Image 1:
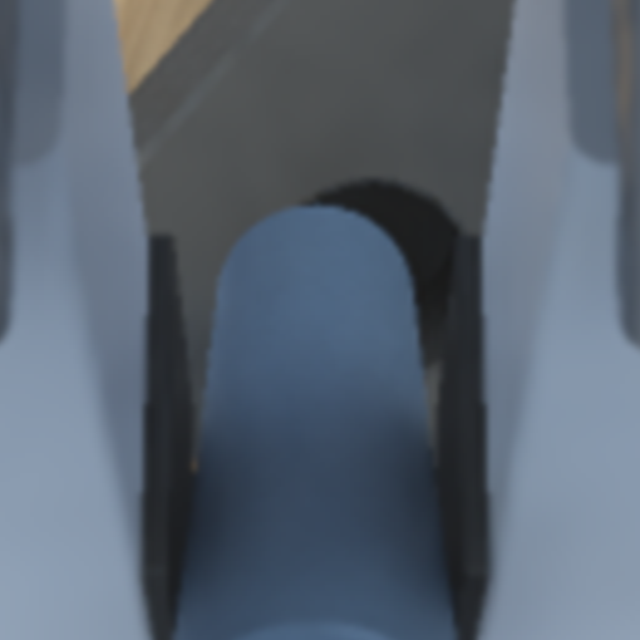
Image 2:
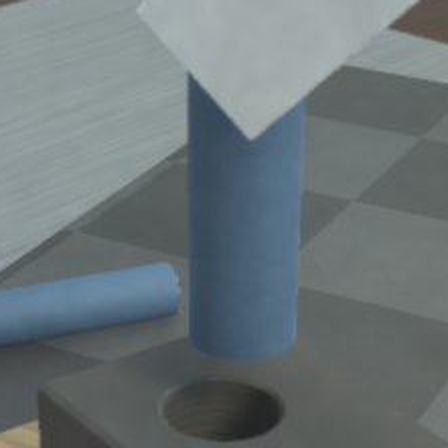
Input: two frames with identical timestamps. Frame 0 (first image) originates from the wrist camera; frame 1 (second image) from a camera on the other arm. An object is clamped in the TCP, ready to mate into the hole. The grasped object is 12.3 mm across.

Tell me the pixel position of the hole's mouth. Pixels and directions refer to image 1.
[370, 288]
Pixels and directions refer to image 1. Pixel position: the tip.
[315, 301]
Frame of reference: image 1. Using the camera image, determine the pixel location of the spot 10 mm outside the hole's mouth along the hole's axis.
[377, 334]
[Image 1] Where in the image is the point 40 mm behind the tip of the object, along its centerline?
[315, 567]
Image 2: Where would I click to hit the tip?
[241, 335]
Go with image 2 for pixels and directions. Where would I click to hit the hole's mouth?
[222, 407]
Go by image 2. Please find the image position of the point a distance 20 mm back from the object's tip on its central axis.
[245, 166]
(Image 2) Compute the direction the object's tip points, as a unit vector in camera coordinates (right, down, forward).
[-0.01, 0.85, 0.53]
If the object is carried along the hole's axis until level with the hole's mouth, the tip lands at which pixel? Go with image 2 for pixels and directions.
[239, 392]
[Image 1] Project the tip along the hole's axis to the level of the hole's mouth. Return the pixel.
[312, 268]
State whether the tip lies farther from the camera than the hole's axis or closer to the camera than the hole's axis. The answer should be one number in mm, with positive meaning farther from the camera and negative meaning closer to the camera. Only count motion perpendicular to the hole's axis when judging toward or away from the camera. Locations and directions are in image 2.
3.6
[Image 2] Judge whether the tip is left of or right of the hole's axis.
Right
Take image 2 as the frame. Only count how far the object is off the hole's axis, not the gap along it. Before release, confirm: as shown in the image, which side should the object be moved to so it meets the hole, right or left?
Left
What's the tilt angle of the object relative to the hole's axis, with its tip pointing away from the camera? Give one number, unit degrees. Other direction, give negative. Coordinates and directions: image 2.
-1
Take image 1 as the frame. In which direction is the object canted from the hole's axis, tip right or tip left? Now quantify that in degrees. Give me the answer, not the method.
Right, 1 deg
